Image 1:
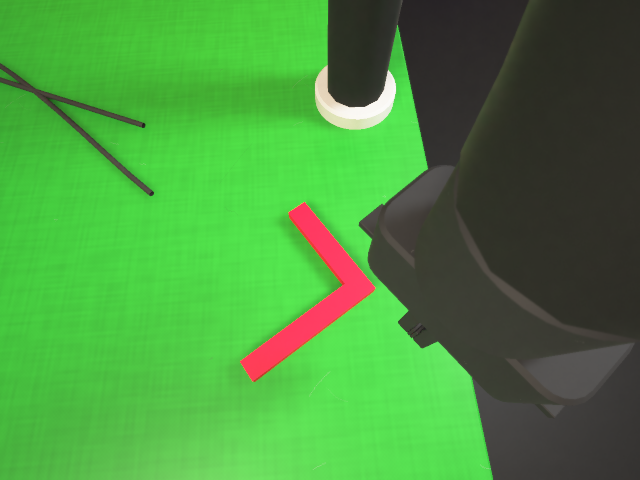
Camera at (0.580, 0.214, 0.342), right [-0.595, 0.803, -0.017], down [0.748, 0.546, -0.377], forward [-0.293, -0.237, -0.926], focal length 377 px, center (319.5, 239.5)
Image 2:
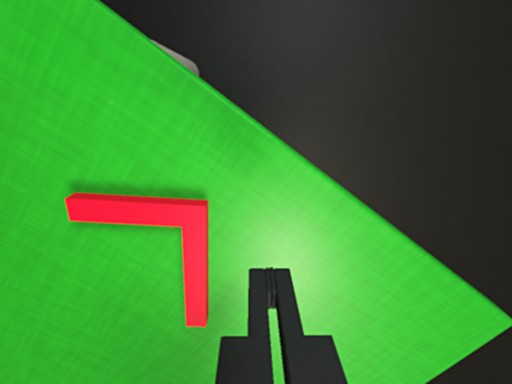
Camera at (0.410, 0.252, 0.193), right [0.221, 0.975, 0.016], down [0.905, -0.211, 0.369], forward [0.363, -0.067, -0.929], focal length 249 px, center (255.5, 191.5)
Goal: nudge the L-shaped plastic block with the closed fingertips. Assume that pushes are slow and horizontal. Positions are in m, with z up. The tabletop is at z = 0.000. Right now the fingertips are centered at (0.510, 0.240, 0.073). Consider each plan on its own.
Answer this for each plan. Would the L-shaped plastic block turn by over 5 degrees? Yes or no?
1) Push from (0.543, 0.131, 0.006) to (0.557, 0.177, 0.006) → Yes
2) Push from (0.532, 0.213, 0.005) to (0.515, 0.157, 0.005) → No
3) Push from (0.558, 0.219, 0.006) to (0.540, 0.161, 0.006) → Yes
